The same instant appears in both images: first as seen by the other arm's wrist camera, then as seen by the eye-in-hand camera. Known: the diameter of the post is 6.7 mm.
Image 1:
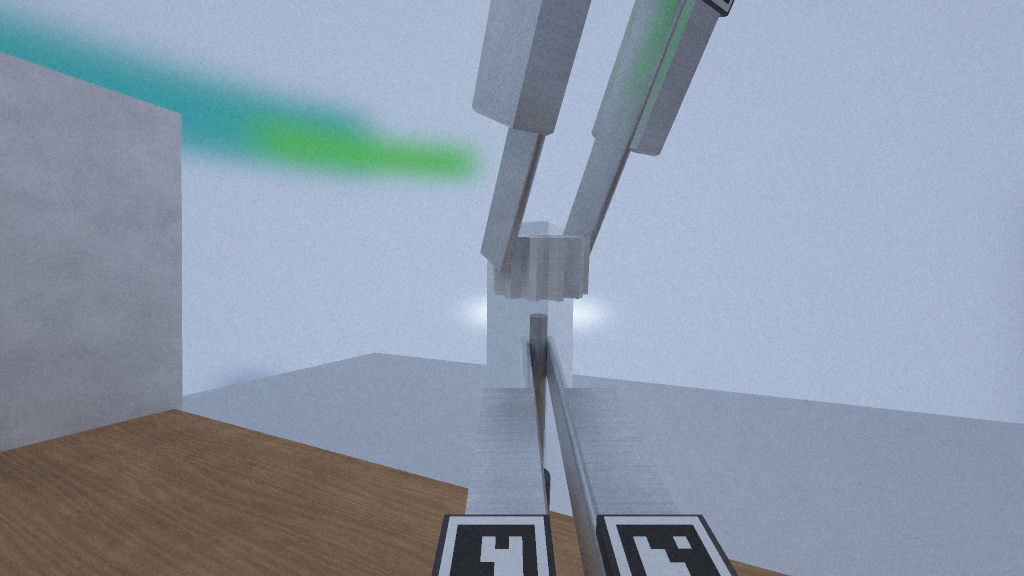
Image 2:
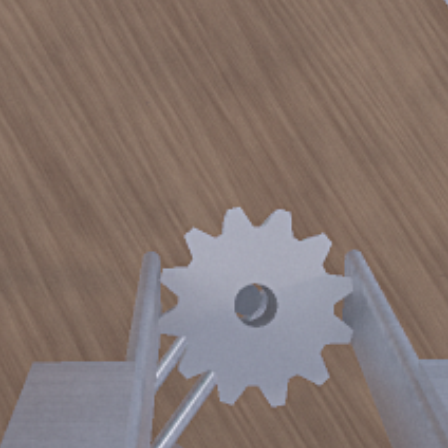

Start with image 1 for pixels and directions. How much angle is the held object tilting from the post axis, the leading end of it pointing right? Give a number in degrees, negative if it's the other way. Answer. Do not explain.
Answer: 0
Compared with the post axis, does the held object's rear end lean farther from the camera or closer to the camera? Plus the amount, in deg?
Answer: 0°
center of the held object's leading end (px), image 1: (539, 291)
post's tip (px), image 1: (538, 315)
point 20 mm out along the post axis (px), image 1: (540, 262)
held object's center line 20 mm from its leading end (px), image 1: (540, 236)
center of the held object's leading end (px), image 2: (248, 300)
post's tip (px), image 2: (245, 299)
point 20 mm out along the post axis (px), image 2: (252, 303)
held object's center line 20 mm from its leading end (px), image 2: (255, 305)
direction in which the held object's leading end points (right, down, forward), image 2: [0.01, 0.14, 0.99]
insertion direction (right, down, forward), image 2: [0.01, 0.14, 0.99]
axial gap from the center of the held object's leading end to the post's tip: 9.1 mm
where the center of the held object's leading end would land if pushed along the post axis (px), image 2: (245, 299)
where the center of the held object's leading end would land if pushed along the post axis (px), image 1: (538, 315)
